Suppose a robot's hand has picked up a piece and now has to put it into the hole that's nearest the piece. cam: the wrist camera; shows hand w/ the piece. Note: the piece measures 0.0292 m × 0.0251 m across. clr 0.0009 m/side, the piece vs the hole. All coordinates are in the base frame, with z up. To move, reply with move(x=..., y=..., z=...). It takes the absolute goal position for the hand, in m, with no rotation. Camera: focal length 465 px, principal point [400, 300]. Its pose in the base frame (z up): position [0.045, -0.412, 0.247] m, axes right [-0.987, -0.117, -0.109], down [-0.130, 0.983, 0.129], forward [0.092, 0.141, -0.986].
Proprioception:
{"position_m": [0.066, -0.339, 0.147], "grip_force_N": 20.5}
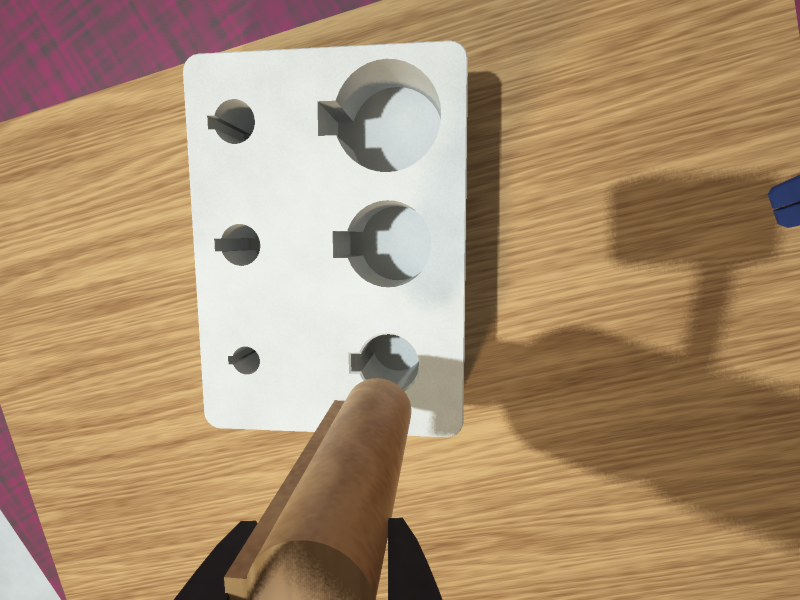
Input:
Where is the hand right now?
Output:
[0.066, -0.339, 0.147]
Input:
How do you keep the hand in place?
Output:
move(x=0.066, y=-0.339, z=0.147)
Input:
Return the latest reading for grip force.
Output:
20.5 N
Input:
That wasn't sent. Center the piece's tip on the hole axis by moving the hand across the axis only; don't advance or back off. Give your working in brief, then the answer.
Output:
Now at [0.066, -0.339, 0.147]
Move by [0.002, -0.008, 0.000]
x: 0.066 + 0.002 = 0.068
y: -0.339 - 0.008 = -0.347
z: 0.147 + 0.000 = 0.147
Answer: move(x=0.068, y=-0.347, z=0.147)
